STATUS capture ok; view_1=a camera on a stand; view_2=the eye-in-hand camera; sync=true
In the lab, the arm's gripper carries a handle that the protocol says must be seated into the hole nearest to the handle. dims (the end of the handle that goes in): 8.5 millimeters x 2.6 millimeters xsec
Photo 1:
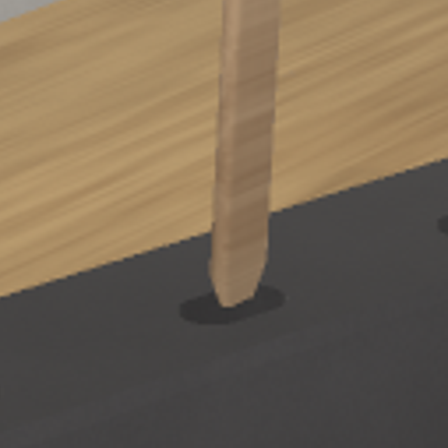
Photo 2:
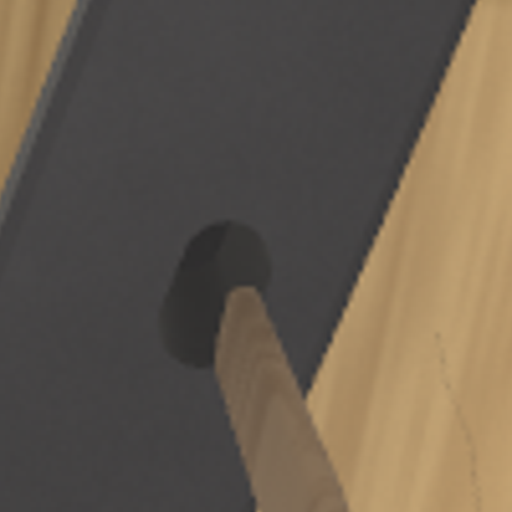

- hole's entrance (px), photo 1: x=232, y=304
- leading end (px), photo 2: x=232, y=318
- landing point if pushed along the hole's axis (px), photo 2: x=230, y=313
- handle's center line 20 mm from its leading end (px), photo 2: x=259, y=392
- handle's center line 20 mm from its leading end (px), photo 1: x=245, y=135
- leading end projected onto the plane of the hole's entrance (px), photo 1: x=236, y=312
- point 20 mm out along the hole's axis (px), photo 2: x=229, y=362
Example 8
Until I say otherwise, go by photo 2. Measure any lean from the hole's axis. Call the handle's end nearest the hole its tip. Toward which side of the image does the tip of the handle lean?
Left
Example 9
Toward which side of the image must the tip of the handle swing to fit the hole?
Right
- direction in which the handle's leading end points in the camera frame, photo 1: [-0.05, 0.88, 0.47]
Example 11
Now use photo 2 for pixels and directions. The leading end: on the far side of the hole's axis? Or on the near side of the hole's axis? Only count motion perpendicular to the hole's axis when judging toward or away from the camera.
far side
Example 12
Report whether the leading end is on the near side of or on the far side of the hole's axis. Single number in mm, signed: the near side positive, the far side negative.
-2
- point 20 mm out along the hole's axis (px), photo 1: x=235, y=139
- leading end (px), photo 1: x=236, y=299
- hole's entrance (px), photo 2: x=214, y=295
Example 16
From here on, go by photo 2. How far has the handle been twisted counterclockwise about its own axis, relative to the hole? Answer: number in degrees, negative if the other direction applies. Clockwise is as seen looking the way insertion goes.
+9
